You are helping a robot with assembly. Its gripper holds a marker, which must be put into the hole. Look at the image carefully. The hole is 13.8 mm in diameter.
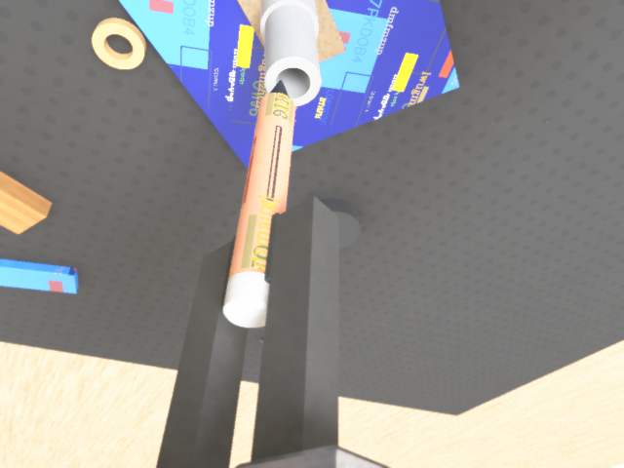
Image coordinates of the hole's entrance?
[292, 83]

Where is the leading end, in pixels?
[280, 81]

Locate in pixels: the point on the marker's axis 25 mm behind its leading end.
[275, 124]

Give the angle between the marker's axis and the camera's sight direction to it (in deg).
33.3

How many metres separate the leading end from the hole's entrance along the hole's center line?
0.0103 m

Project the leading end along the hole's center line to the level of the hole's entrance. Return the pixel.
[280, 66]

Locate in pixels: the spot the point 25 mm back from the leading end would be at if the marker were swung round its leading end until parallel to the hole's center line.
[282, 124]

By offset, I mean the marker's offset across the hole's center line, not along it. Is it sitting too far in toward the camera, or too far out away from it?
Too far in toward the camera

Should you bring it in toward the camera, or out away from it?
Out away from it

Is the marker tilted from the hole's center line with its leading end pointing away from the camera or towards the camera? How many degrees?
0.2° away

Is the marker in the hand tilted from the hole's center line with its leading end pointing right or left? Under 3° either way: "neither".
Right

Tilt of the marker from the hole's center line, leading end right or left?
Right
